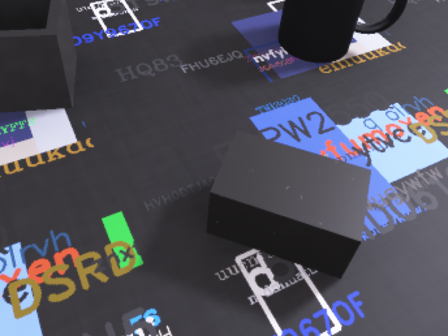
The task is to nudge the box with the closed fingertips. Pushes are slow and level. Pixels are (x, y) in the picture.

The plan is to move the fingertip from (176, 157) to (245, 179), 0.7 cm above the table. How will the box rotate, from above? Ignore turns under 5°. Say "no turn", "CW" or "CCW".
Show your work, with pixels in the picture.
In the picture, it goes mostly right.
The center of mass is at (286, 201). Projected to the push's height, it's at (283, 215).
The push's line passes above the center of mass.
Pushing right, above the center of mass, turns it clockwise.
Answer: CW
